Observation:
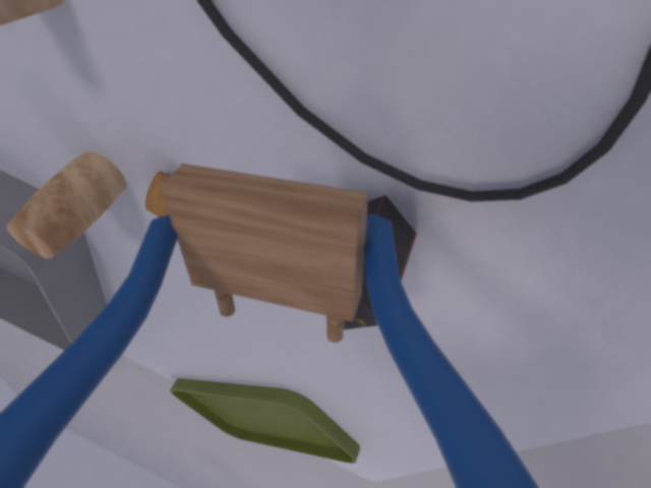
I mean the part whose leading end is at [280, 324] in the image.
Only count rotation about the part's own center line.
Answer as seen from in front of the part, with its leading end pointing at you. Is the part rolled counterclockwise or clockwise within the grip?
Counterclockwise

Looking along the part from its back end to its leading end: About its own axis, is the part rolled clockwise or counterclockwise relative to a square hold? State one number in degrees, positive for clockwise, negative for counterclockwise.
16.4
